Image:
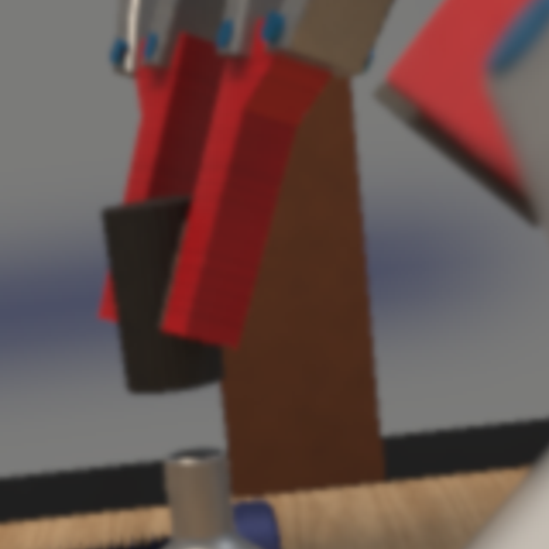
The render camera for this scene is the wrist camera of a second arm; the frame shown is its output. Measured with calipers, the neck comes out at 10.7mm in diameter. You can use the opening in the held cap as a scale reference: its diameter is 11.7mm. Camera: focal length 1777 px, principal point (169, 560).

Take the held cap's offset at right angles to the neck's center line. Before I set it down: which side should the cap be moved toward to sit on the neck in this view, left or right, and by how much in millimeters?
Right, 2 millimeters
